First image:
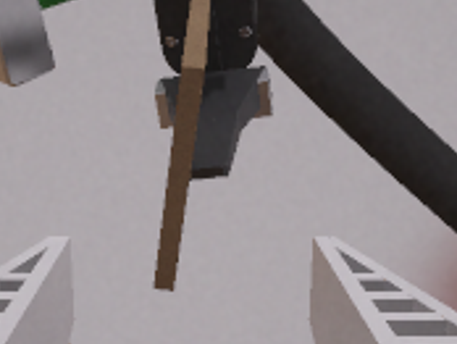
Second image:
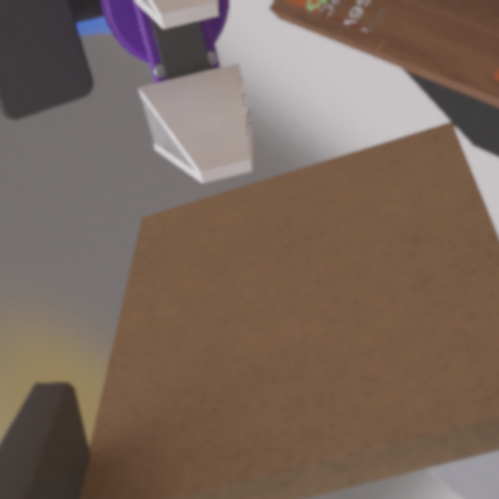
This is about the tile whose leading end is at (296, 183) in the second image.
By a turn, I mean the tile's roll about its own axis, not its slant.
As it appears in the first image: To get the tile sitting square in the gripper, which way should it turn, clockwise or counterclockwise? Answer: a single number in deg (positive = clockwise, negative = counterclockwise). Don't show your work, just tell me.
-15.6
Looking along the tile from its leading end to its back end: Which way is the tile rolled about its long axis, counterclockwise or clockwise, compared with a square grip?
clockwise
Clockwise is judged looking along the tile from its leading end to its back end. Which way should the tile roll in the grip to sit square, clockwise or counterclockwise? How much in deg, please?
15.6° counterclockwise
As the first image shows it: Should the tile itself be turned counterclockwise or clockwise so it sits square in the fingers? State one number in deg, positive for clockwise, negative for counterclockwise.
-15.6
